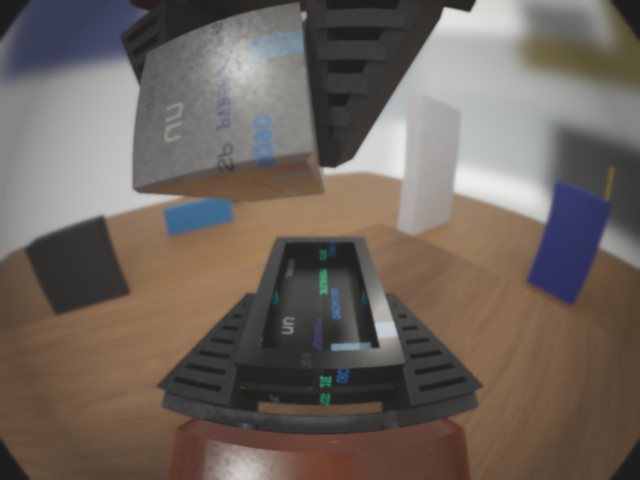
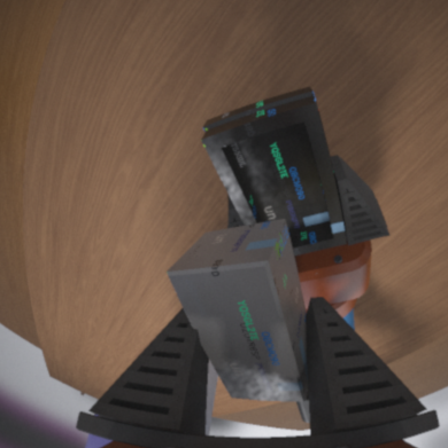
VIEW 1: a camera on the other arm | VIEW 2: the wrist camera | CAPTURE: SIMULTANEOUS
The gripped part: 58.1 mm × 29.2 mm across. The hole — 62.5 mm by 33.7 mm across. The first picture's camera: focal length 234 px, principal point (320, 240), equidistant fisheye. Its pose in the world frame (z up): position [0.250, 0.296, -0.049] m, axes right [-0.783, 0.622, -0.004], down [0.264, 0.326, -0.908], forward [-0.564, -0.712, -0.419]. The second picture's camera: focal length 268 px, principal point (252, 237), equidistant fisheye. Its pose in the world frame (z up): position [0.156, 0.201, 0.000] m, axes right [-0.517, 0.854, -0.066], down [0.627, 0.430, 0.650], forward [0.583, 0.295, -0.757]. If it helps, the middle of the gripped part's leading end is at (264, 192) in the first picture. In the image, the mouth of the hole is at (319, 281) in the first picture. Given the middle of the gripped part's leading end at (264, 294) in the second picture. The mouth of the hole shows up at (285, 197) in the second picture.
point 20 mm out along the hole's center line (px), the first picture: (319, 233)
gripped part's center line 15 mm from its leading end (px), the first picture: (260, 135)
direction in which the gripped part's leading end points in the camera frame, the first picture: [0.09, 0.99, 0.12]
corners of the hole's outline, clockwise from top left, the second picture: (220, 147), (304, 121), (334, 238), (270, 253)
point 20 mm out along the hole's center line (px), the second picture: (287, 228)
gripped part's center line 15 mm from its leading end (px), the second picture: (255, 320)
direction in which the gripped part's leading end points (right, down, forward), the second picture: [0.25, -0.41, 0.88]
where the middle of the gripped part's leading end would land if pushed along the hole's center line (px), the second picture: (265, 228)
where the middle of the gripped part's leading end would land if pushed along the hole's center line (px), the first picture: (278, 307)
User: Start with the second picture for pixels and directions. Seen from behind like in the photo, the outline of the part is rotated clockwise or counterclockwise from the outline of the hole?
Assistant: clockwise
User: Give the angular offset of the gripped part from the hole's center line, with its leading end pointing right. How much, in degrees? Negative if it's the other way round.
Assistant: 11
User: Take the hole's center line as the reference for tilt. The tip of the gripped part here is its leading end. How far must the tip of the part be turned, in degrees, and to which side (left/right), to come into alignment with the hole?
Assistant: 11 degrees, left
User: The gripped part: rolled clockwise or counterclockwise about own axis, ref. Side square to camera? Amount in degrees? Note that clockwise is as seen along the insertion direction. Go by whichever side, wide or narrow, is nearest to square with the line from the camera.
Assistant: 30° counterclockwise
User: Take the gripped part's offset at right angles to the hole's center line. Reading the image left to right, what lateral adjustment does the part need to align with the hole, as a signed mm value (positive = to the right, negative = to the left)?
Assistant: +9.3 mm
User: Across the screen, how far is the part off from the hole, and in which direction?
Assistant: 9.3 mm to the left
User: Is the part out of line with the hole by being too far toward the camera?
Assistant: No
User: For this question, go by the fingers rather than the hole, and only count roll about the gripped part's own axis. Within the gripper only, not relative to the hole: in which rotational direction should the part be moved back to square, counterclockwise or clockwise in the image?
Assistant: Clockwise
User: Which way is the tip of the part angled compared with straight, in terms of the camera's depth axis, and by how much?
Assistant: Away from the camera, 19°
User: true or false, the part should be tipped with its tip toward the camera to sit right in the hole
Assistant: true
